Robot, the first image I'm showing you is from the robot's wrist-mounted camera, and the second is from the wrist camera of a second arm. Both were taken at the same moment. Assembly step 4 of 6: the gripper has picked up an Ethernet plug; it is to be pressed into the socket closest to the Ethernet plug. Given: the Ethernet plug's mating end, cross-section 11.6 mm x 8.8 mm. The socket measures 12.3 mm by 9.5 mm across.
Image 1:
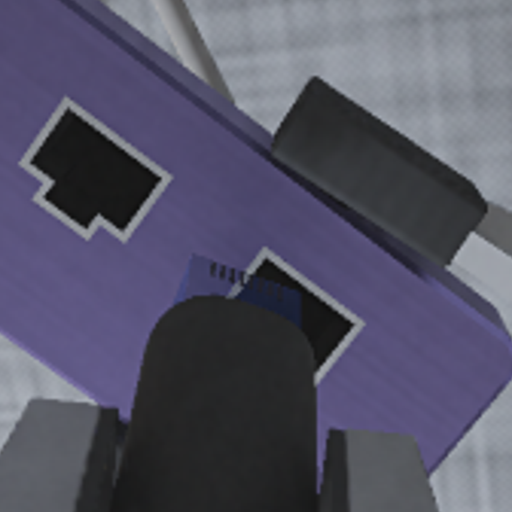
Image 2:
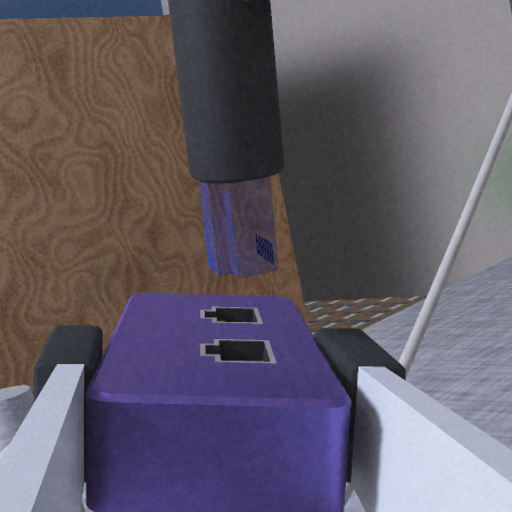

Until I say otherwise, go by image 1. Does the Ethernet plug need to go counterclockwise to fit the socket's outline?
No

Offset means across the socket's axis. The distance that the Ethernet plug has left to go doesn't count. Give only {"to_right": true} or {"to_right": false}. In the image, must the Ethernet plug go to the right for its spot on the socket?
{"to_right": true}

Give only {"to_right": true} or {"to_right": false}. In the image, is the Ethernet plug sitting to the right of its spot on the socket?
{"to_right": false}

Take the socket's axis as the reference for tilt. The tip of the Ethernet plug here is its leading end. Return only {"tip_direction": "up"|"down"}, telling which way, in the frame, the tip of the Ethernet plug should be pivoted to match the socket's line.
{"tip_direction": "down"}

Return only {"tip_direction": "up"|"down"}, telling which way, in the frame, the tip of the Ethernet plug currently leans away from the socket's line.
{"tip_direction": "up"}

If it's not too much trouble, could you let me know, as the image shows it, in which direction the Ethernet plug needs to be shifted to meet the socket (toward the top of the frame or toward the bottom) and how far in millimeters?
Toward the bottom of the frame, 5 mm

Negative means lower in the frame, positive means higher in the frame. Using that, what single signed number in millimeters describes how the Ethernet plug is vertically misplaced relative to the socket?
+5 mm

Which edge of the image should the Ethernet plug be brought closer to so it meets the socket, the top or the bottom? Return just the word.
bottom
